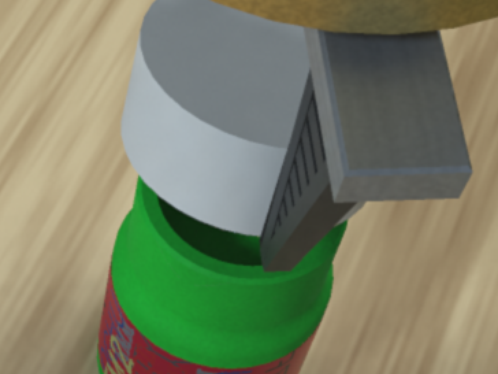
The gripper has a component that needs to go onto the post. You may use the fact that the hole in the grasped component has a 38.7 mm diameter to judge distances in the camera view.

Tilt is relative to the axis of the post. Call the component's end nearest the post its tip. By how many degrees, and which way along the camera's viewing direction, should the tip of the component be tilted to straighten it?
8.7° away from the camera
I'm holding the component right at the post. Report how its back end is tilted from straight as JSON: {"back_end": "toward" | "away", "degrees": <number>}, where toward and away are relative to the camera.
{"back_end": "away", "degrees": 8.7}
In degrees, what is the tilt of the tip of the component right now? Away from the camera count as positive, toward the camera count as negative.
-8.7°
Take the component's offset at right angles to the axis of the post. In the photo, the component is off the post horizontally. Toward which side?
The left side
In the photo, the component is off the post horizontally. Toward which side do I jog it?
The right side
